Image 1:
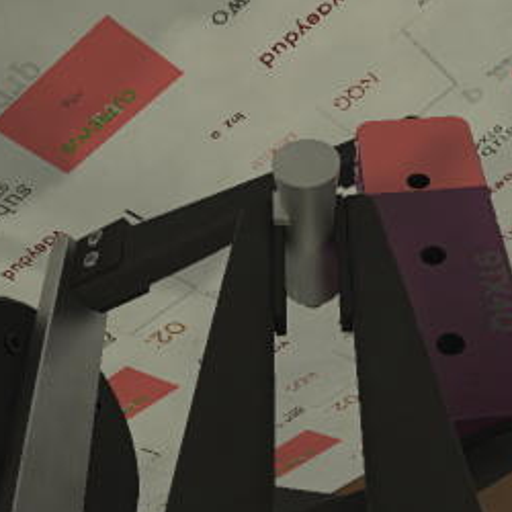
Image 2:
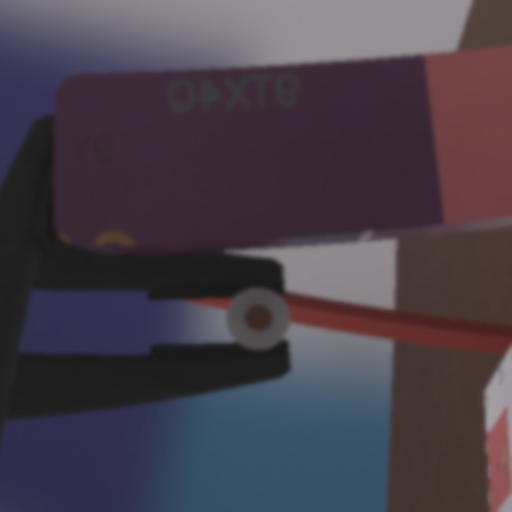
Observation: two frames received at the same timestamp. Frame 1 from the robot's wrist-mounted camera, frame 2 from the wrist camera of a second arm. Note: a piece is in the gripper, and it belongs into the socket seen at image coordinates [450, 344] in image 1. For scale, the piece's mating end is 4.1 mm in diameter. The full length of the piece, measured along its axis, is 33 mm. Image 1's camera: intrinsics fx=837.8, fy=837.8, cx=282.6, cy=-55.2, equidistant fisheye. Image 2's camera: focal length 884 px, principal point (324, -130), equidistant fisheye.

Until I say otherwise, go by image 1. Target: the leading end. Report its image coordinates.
(313, 298)
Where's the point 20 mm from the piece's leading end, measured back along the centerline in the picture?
(309, 221)
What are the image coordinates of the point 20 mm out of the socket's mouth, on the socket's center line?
(461, 260)
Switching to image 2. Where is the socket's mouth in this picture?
(175, 182)
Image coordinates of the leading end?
(258, 318)
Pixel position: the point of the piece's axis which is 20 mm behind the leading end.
(255, 319)
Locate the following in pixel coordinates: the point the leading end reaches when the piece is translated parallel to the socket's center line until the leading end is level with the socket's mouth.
(258, 318)
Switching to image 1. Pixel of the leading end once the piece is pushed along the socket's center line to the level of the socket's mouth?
(313, 300)
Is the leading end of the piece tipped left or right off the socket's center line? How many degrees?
0 deg
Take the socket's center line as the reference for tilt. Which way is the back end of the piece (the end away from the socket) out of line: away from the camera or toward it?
Toward it
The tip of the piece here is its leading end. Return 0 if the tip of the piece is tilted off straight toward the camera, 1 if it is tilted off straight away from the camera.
1
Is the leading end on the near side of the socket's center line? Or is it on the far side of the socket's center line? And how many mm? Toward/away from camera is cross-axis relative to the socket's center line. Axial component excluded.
8.6 mm to the far side
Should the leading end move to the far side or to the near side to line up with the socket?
near side
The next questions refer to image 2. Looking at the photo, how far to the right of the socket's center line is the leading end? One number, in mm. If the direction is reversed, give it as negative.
12.9
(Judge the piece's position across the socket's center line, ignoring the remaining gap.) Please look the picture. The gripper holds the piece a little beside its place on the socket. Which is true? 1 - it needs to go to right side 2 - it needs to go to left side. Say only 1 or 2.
2
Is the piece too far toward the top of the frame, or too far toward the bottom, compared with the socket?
Too far toward the bottom
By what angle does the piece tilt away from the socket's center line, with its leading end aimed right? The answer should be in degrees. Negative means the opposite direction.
4
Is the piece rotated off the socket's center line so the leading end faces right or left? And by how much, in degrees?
4 deg right
